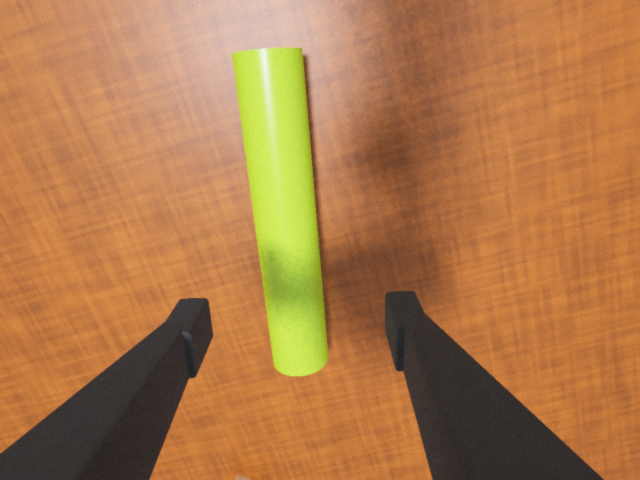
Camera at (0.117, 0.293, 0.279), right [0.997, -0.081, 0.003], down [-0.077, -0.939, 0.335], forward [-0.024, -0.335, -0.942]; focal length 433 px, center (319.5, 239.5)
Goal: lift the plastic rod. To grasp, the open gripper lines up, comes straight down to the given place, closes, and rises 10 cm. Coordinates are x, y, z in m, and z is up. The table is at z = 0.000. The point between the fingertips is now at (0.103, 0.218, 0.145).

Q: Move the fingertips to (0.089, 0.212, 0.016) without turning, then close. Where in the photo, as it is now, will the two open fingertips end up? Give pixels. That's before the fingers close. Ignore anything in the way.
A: (238, 225) and (333, 222)

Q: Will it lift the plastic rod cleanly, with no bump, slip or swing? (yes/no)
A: yes
